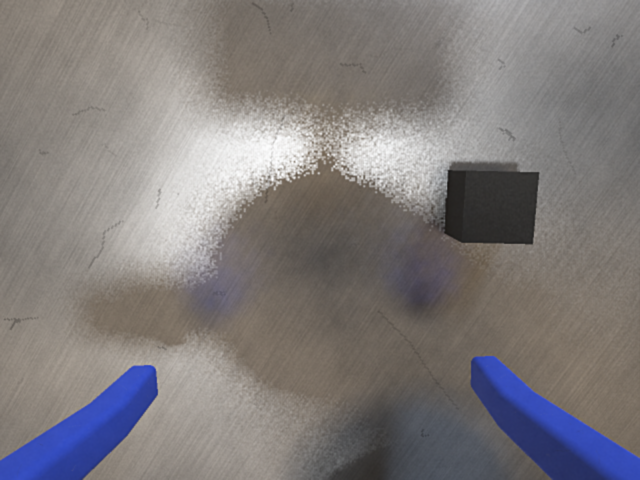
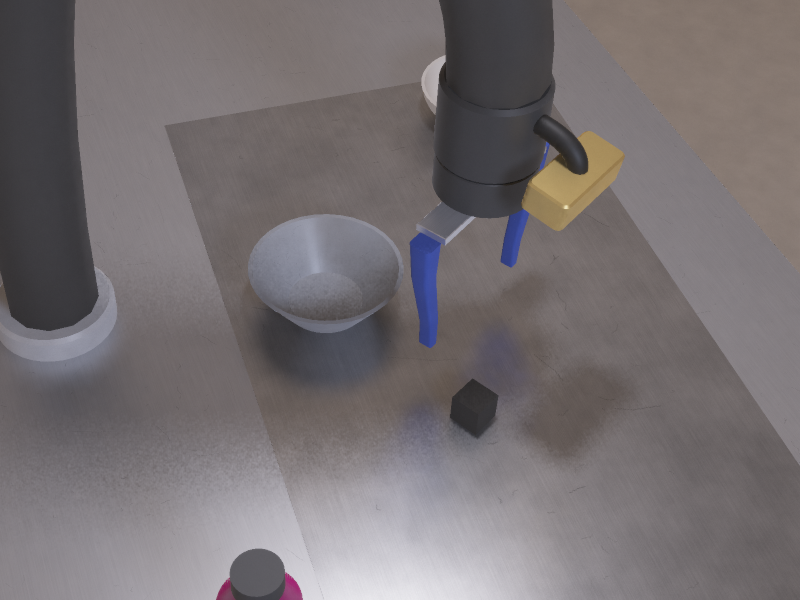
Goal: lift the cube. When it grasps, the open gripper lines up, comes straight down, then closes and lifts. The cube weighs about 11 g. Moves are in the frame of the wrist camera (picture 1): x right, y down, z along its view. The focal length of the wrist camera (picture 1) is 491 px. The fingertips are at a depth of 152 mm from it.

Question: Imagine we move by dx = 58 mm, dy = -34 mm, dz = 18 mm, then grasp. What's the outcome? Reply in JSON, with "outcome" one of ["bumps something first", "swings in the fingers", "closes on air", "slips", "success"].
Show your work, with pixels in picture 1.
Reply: Open fingertips: (342, 269) and (623, 260)
Their height above the table: 15 mm
Way in: clear.
Between the pads: nothing. They close 3 mm to the side of it.
Answer: {"outcome": "closes on air"}

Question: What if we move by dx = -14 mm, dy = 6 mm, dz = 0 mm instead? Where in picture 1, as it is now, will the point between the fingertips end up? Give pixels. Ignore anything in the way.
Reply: (267, 397)
